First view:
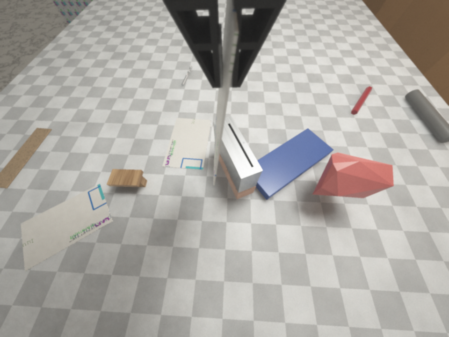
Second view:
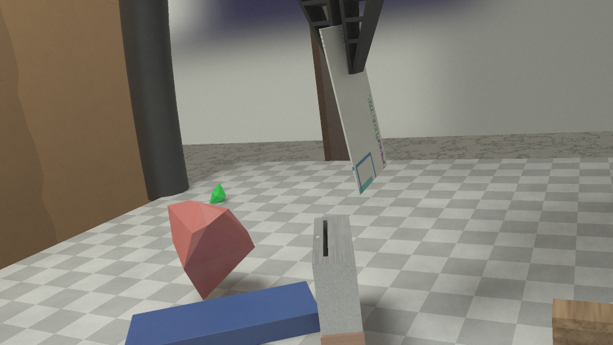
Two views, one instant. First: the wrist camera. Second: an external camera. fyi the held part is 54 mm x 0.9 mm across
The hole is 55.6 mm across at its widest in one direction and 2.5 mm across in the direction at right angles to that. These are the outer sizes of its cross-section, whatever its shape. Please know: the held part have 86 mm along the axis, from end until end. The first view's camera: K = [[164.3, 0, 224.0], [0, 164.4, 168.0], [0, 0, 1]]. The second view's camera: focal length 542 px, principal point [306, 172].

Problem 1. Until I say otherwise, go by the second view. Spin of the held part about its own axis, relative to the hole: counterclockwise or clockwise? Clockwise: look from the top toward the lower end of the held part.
Clockwise
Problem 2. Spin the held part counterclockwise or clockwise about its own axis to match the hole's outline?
Counterclockwise
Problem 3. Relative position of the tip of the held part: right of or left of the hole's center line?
Right
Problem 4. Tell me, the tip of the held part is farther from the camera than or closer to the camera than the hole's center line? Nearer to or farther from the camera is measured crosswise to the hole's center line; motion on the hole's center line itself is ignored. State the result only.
Farther
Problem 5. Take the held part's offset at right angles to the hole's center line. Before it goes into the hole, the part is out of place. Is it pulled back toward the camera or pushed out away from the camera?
Pushed out
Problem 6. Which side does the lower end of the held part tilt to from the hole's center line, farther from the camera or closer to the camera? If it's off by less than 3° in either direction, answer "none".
none
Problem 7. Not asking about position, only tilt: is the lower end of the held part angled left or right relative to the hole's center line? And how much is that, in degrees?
Right, 7.2°
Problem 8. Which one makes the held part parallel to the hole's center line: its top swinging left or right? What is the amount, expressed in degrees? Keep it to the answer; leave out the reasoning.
Right, 7.2°
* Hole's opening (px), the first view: [239, 143]
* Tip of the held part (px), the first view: [214, 152]
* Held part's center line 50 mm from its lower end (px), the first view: [221, 94]
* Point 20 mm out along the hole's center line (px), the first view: [241, 129]
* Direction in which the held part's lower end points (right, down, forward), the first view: [-0.12, 0.50, 0.86]
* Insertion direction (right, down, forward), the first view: [0.00, 0.46, 0.89]
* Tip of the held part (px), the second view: [374, 179]
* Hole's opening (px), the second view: [325, 236]
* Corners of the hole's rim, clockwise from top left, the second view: [323, 220], [327, 219], [328, 256], [323, 256]
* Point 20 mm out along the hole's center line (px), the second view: [321, 201]
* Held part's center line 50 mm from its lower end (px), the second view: [354, 92]
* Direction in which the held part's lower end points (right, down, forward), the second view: [0.25, 0.94, 0.22]
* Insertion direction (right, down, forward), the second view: [0.12, 0.96, 0.23]
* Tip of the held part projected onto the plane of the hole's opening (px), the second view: [378, 221]
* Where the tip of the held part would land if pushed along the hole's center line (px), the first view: [216, 168]
